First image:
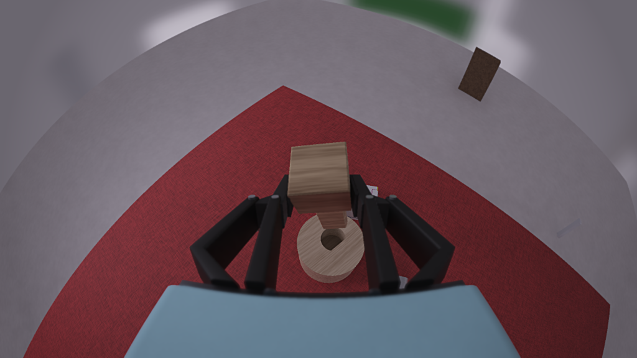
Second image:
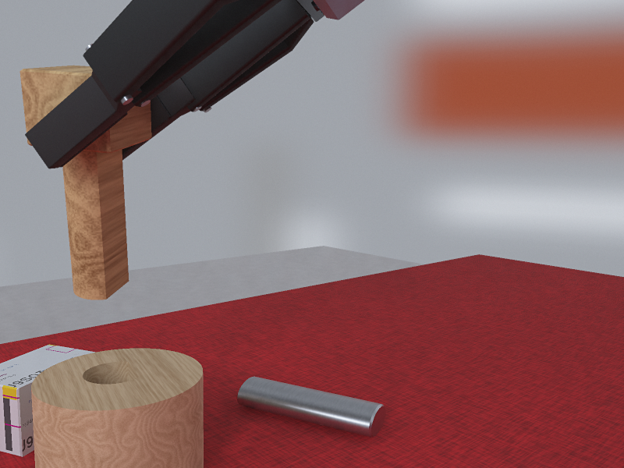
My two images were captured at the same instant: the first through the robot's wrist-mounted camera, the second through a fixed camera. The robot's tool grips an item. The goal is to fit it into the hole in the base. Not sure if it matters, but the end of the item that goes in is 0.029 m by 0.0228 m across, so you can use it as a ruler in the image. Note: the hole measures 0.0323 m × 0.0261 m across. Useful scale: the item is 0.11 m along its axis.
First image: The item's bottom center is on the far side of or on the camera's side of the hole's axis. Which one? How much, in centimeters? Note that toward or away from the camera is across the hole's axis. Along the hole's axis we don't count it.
0.30 cm to the far side

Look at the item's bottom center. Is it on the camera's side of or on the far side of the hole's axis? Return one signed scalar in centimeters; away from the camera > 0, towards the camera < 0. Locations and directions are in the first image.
0.30

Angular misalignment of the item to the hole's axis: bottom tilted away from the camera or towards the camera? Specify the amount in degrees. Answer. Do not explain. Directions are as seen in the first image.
6° away

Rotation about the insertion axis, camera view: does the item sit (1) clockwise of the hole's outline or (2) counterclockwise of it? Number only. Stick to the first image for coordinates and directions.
1

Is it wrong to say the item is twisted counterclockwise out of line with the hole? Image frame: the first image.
Yes

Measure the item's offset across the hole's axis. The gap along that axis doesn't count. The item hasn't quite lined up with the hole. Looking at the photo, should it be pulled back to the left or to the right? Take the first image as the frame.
It should be pulled back to the right.

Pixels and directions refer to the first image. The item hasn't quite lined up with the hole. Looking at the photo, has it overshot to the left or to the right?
It has overshot to the left.

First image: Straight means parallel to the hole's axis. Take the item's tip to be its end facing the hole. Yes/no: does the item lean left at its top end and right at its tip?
yes

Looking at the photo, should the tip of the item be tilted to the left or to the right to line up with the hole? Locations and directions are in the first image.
To the left.

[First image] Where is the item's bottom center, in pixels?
(334, 221)

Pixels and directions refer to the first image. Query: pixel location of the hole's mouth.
(333, 238)

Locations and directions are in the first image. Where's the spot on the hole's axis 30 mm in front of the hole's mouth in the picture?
(335, 230)

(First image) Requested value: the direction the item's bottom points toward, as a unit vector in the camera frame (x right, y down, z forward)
[0.15, 0.49, 0.86]

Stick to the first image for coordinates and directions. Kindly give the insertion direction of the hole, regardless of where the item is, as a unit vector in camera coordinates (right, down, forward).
[-0.04, 0.56, 0.83]

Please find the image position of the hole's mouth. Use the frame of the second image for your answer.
(114, 372)

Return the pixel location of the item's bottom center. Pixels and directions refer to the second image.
(103, 287)

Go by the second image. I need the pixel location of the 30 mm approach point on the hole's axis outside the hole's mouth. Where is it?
(113, 318)

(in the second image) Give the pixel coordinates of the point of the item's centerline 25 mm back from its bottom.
(100, 243)

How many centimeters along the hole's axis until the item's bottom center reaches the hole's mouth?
4.67 cm

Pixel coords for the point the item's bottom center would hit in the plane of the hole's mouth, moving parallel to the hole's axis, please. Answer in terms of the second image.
(106, 373)

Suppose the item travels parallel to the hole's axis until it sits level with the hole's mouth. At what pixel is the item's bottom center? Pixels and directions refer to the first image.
(331, 236)

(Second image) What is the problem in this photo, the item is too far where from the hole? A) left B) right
A

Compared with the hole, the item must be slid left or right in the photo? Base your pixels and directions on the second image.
Right
